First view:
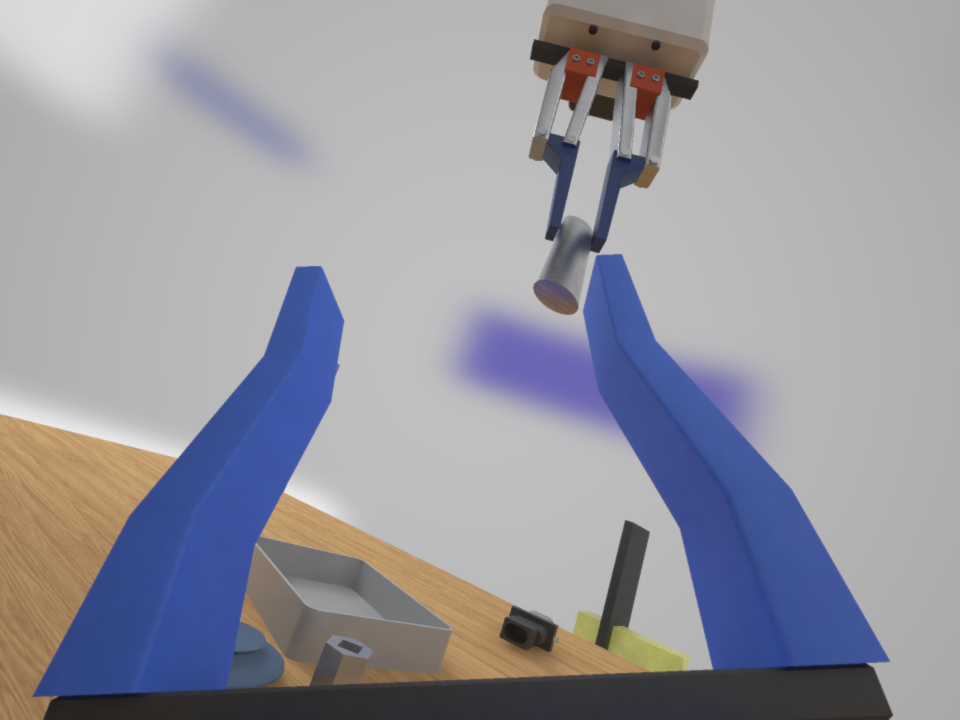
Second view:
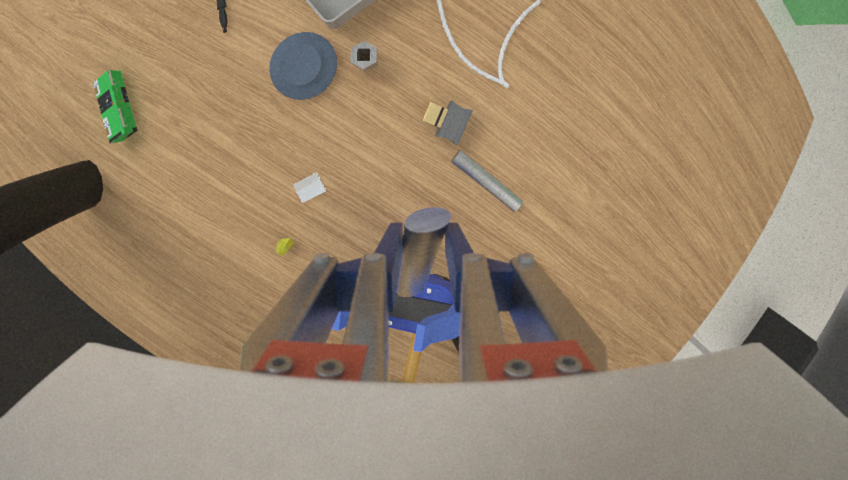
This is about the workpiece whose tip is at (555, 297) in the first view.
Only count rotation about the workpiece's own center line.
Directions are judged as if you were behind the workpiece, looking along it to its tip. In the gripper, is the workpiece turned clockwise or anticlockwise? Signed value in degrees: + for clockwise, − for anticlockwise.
-18

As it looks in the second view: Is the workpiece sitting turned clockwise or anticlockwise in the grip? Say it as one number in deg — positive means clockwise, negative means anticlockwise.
-18

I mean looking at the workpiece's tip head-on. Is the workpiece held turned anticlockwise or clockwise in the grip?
clockwise
